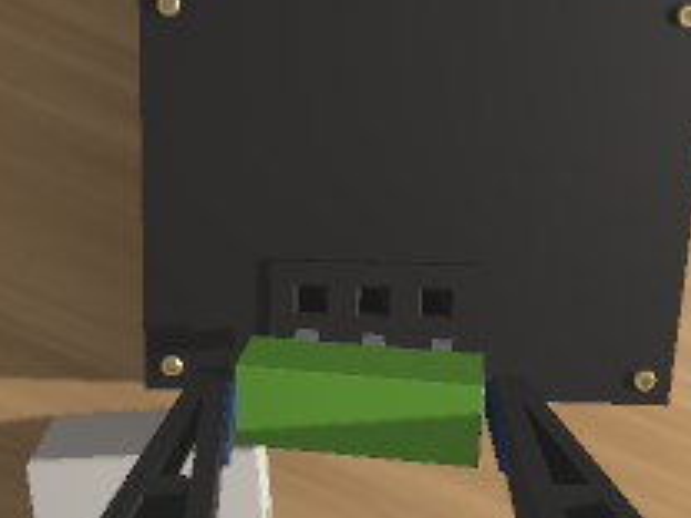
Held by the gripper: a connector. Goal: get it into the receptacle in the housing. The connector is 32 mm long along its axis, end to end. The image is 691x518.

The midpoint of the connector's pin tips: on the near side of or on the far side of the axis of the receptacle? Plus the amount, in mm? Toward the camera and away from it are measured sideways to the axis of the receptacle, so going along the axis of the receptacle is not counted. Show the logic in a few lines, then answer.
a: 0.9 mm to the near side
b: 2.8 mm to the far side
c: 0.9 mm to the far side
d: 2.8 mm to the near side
Leading end at (374, 344), receptacle at (373, 302)
Gap along the axis ≈ 14.8 mm
Pushed straight in, it lands at (369, 317)
Its miss has a component of 14.0 px to the far side
Scale that way ≈ 4.93 px/mm
Offset = 14.0 / 4.93 = 2.8 mm
=> b
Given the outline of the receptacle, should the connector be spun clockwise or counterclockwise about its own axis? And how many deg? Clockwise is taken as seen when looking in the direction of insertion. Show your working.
Across its leading end, its midline runs from (297, 337) to (451, 350)
Matched to the receptacle, that would run from (297, 337) to (451, 350)
So it's rolled about 0°
=> 0°
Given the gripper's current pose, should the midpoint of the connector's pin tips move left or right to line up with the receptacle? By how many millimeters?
1.2 mm right
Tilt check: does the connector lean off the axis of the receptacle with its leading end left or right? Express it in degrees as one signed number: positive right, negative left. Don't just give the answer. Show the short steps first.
Leading end at (374, 344)
30 mm back along its center line: (356, 410)
If it were straight, that would be at (385, 413)
The difference has a component of 27.8 px left
At about 6.63 px/mm, that's 27.8 / 6.63 = 4.2 mm
Its tail end leans asin(4.2 / 30) = 8° that way, so its leading end points right
=> 8
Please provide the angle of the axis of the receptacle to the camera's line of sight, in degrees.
18
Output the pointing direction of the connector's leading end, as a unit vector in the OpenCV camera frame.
[0.17, -0.25, 0.95]
